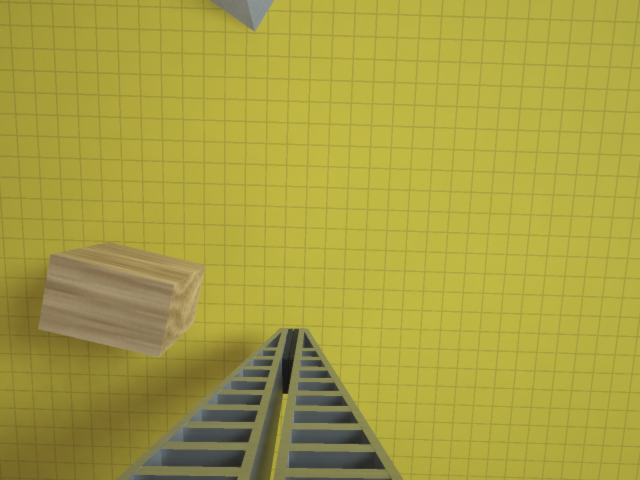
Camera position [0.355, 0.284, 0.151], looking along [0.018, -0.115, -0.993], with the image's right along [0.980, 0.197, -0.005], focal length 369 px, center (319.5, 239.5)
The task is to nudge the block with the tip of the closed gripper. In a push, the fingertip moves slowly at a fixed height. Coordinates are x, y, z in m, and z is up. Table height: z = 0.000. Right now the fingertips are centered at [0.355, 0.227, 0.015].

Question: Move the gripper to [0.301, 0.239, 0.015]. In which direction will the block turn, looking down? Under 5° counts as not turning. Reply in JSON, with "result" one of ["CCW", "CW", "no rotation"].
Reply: {"result": "CCW"}
